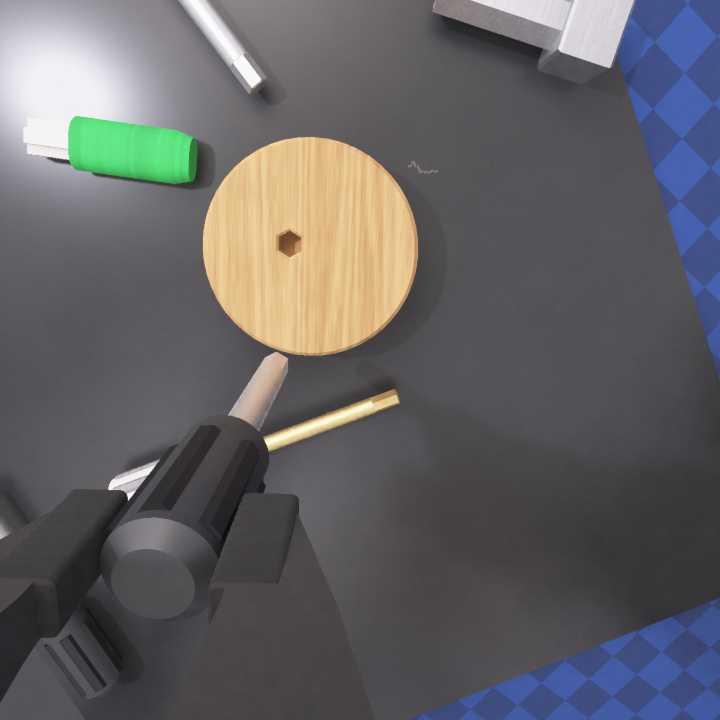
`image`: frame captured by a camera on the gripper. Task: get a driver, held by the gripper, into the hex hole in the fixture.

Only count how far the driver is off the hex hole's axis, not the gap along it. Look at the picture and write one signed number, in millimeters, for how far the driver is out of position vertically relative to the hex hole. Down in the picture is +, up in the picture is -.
+34 mm
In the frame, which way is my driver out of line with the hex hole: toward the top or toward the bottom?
bottom
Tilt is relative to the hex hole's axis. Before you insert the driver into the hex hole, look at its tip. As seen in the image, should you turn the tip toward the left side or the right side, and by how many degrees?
The left side, 3 degrees
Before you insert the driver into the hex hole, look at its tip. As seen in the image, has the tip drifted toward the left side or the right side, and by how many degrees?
The right side, 3 degrees
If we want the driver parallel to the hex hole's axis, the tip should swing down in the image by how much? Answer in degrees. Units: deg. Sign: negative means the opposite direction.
4
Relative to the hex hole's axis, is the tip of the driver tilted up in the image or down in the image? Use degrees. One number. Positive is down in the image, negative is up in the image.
-4
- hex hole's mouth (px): [289, 244]
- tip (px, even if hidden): [276, 363]
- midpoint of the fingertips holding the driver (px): [186, 513]
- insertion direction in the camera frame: [-0.02, -0.24, 0.97]
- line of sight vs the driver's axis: 21 degrees
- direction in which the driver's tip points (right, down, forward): [0.04, -0.31, 0.95]
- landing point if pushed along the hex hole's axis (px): [285, 346]
